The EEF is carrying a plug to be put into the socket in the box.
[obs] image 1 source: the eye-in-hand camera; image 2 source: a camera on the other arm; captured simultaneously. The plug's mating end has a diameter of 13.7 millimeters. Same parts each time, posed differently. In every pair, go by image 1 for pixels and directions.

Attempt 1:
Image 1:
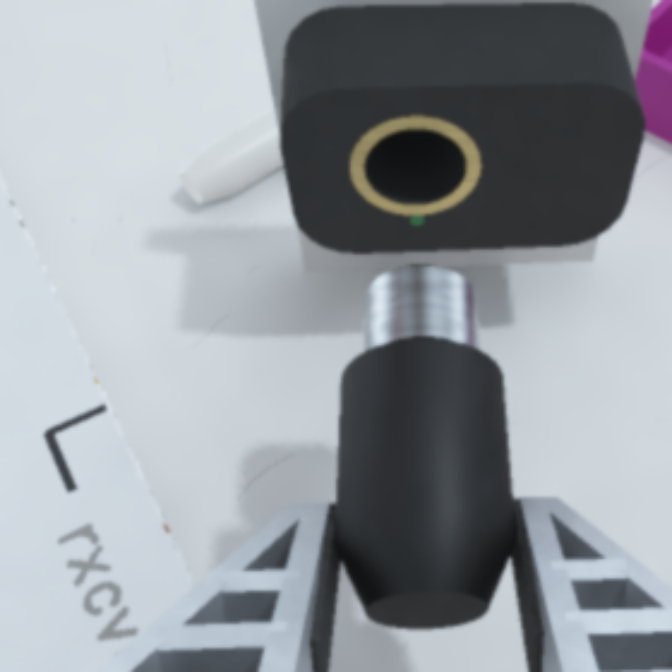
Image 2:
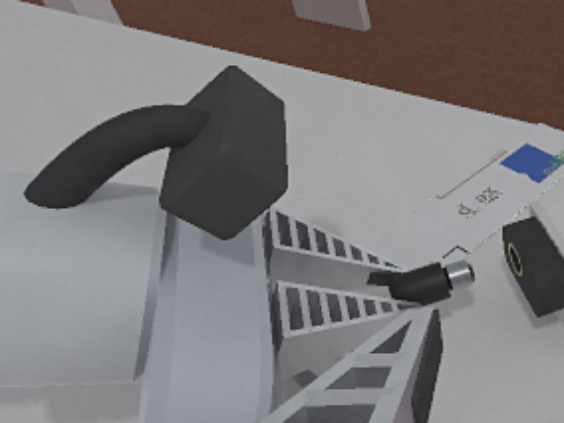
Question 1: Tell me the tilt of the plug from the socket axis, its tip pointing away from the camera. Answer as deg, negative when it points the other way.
-1
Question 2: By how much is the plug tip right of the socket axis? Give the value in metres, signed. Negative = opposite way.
-0.0004
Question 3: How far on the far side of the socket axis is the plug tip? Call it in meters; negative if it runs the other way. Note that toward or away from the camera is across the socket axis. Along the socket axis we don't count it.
-0.0018
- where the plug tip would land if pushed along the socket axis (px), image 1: x=412, y=158

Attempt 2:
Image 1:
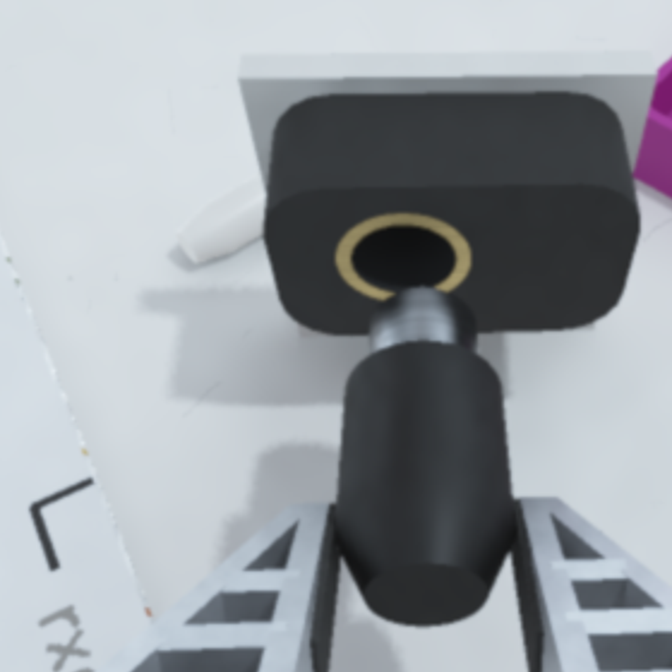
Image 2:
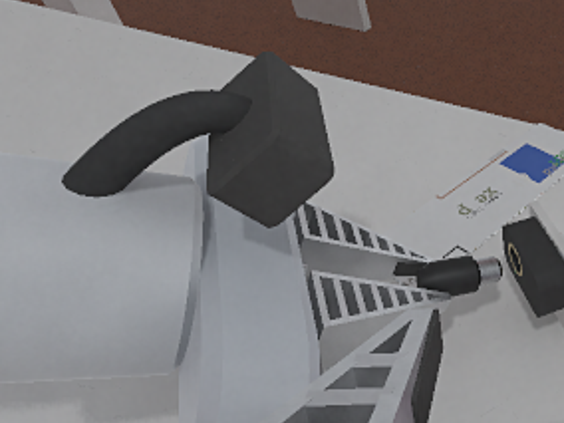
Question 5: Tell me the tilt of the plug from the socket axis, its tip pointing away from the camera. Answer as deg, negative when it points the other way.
11
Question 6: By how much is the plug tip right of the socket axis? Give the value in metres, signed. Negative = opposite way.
0.0024
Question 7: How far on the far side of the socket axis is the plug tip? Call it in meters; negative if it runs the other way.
-0.0003
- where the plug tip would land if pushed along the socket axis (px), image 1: x=421, y=258

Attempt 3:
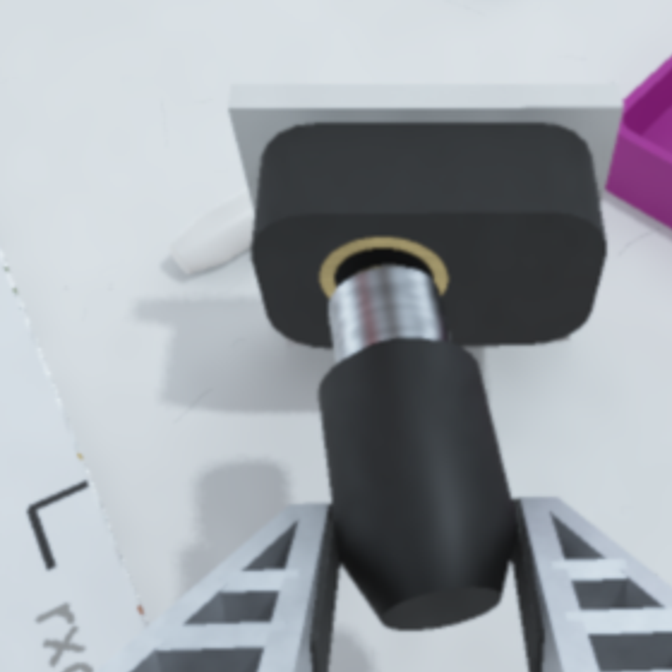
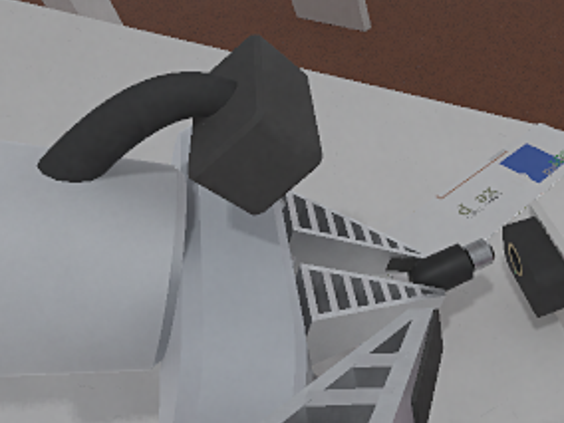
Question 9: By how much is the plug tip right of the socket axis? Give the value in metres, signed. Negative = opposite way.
-0.0002
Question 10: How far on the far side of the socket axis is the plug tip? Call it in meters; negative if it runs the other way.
-0.0136
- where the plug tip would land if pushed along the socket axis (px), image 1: x=383, y=213

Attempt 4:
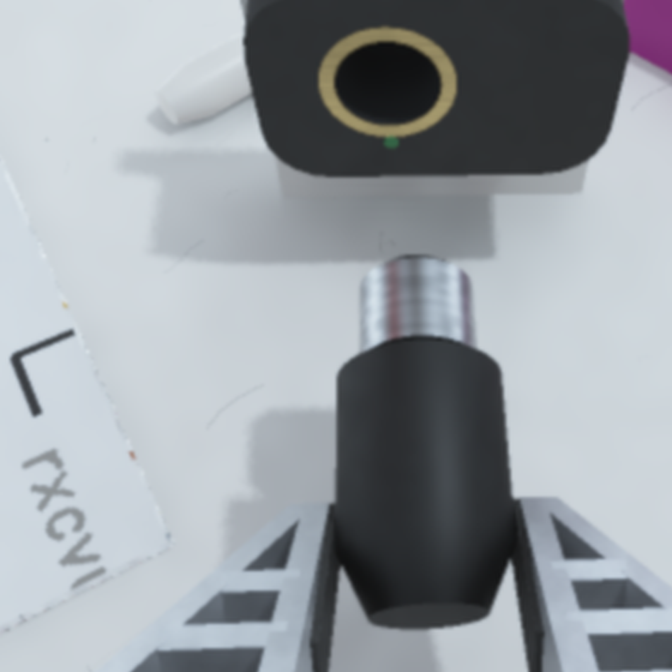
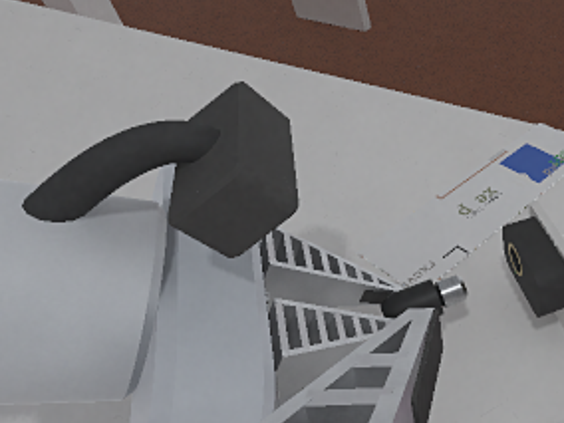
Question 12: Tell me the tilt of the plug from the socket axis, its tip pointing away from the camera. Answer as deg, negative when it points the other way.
-3
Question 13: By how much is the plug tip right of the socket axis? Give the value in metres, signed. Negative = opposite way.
0.0030
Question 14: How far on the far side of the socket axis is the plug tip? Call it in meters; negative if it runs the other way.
0.0034
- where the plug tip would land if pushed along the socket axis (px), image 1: x=410, y=105

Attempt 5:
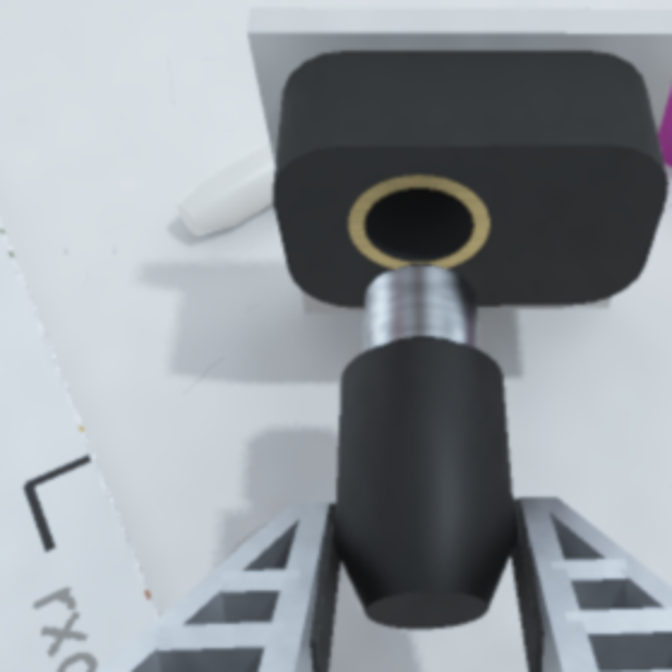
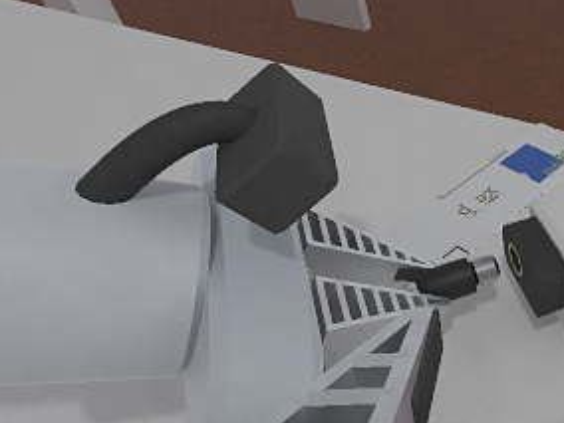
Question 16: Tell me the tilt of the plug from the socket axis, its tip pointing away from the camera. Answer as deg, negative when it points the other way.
0
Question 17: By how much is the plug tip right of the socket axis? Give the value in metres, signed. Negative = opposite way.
0.0000
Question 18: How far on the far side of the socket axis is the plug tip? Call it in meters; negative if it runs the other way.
0.0000
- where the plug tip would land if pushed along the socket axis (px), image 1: x=419, y=226
